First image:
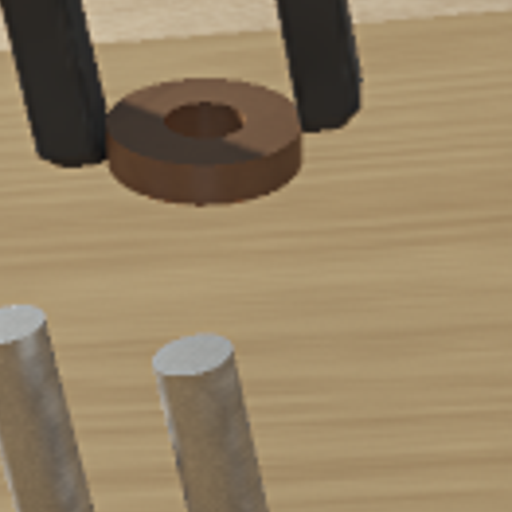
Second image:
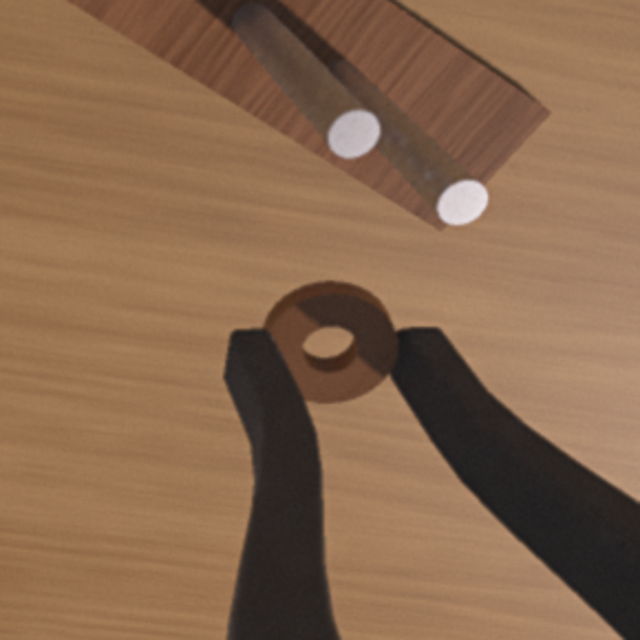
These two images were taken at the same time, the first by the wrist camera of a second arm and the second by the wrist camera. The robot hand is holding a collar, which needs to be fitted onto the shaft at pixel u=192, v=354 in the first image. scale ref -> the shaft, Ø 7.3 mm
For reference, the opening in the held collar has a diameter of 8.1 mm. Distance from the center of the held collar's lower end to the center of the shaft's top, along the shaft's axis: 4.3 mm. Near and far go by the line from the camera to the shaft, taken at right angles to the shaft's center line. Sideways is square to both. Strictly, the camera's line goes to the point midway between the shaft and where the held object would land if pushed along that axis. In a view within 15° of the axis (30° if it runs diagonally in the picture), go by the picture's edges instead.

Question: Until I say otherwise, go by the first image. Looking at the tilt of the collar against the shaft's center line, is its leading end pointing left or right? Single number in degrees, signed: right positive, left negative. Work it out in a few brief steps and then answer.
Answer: Leading end at [205, 161]
10 mm back along its center line: [204, 72]
If it were straight, that would be at [186, 71]
The difference has a component of 18.1 px right
At about 10.14 px/mm, that's 18.1 / 10.14 = 1.8 mm
Its back end leans asin(1.8 / 10) = 10° that way, so its leading end points left
=> -10
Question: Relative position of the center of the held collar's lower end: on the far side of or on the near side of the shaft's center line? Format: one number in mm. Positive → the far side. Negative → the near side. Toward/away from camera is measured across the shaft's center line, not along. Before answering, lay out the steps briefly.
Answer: The first image: leading end at [205, 161], shaft at [192, 354]
The second image: leading end at [326, 335], shaft at [354, 134]
Let g be the gap along the axis, d the offset away from the first image's camera, and s the offset to the right in the first image
s ≈ 5.2 mm
In the first image it looks 18.7 mm out along the axis: 0.88 g + 0.47 d - 0.01 s = 18.7
In the second image it looks -23.0 mm across the axis (right is positive): -0.59 d - 0.8 s = -23.0
Solving: g = 4.3 mm, d = 31.9 mm
=> 31.9
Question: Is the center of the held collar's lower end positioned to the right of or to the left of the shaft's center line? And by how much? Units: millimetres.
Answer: Right, 5.2 mm
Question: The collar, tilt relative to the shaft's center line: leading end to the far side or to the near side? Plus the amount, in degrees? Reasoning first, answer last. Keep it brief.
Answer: Leading end at [205, 161]
10 mm back along its center line: [204, 72]
If it were straight, that would be at [186, 71]
The difference has a component of 2.6 px to the near side
At about 3.79 px/mm, that's 2.6 / 3.79 = 0.7 mm
Its back end leans asin(0.7 / 10) = 4° that way, so its leading end points to the far side
=> Far side, 4 deg
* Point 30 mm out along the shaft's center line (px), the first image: [123, 52]
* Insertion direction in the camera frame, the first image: [0.13, 0.89, 0.43]
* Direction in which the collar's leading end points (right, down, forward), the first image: [-0.06, 0.89, 0.46]
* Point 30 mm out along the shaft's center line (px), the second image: [438, 227]
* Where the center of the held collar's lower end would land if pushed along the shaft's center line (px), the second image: [317, 320]
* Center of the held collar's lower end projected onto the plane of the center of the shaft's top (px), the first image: [213, 199]
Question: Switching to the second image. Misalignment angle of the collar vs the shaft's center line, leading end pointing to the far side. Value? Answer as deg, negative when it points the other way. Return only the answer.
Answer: 9
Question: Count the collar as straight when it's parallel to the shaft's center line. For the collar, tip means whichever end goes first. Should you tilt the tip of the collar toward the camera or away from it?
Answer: toward
